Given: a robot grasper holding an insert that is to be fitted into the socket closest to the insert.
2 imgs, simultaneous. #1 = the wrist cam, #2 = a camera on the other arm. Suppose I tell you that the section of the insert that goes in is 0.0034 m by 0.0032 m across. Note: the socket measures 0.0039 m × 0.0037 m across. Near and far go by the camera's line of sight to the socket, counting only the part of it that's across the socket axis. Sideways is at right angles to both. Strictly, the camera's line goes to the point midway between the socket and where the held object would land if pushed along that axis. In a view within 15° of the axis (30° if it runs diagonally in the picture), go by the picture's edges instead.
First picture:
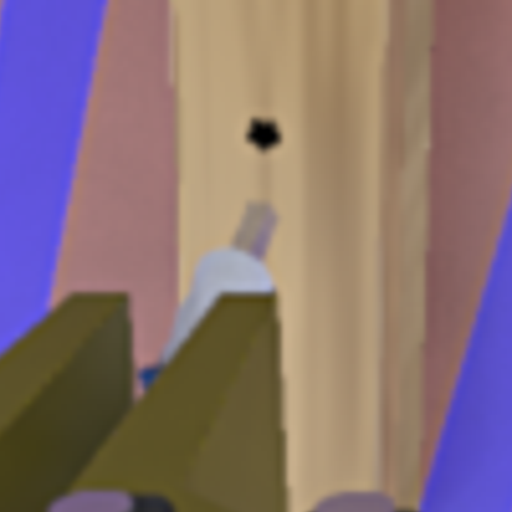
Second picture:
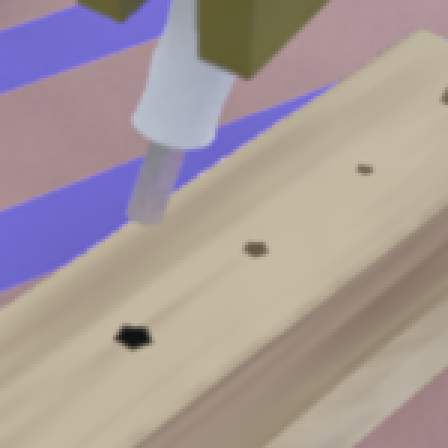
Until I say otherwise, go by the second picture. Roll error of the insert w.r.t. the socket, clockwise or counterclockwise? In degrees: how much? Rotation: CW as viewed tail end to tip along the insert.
Hard to tell from this view: probably between 18 degrees clockwise and 11 degrees counterclockwise. I'd look again from closer, or from another side.

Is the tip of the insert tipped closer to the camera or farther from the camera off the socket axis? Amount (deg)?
10 degrees closer

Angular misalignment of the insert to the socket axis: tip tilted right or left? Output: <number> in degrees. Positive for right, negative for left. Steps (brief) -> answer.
Tip at (143,217)
10 mm back along its center line: (174,124)
If it were straight, that would be at (148,130)
The difference has a component of 25.7 px right
At about 11.36 px/mm, that's 25.7 / 11.36 = 2.3 mm
Its tail end leans asin(2.3 / 10) = 13° that way, so its tip points left
Final answer: -13

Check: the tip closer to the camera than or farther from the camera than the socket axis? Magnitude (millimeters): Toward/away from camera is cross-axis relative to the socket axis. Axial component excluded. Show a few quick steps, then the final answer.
The second picture: tip at (143,217), socket at (134,337)
The first picture: tip at (261,212), socket at (263,134)
Let g be the gap along the axis, d the offset away from the second picture's camera, and s the offset to the right in the second picture
s ≈ 0.2 mm
In the second picture it looks 11.1 mm out along the axis: 0.73 g + 0.69 d = 11.1
In the first picture it looks 3.0 mm across the axis (right is positive): 0.89 d - 0.45 s = 3.0
Solving: g = 11.9 mm, d = 3.5 mm
Final answer: 3.5 mm farther
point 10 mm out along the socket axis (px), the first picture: (243,175)
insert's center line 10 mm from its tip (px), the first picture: (233,283)
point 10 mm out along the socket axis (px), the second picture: (139,258)
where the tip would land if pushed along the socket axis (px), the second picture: (137,312)
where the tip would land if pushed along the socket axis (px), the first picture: (284,160)
